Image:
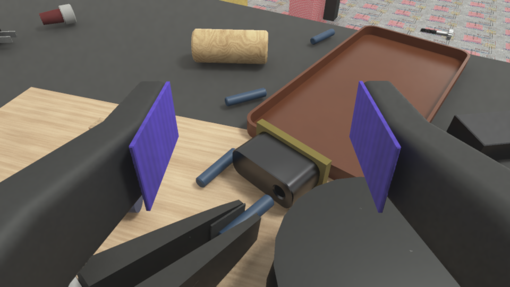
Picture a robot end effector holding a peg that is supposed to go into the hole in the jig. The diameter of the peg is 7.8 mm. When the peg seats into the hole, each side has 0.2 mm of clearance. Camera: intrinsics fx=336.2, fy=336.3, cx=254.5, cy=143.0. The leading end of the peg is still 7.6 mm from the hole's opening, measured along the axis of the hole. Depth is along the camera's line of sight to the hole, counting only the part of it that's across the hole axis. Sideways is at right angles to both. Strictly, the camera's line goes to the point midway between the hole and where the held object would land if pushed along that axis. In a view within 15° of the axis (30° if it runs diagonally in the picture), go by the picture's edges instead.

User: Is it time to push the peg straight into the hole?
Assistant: Yes. It's lined up and straight, so slide it straight in.
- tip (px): (269, 199)
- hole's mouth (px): (278, 192)
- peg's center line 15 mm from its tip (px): (251, 215)
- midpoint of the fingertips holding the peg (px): (249, 218)
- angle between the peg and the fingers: 9°
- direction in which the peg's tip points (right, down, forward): [0.70, -0.47, 0.54]
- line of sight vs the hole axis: 59°
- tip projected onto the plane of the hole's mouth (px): (278, 192)
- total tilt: 0°
